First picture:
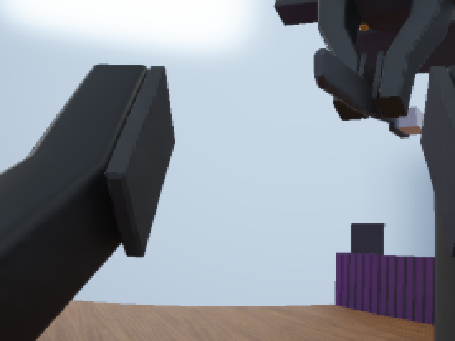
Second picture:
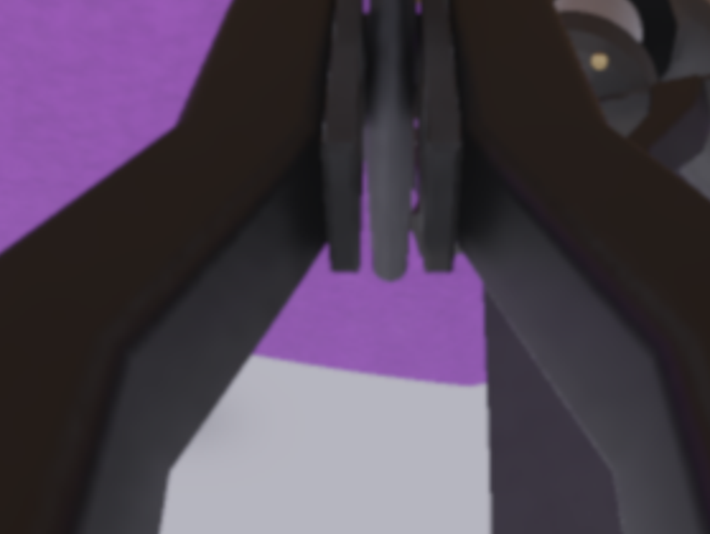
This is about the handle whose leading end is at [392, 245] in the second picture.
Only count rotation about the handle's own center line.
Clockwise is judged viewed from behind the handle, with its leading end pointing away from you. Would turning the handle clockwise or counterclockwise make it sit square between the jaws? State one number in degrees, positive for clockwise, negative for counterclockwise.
-4

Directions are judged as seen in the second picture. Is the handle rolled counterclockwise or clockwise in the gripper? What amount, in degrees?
4 degrees clockwise

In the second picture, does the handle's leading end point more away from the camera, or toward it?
away
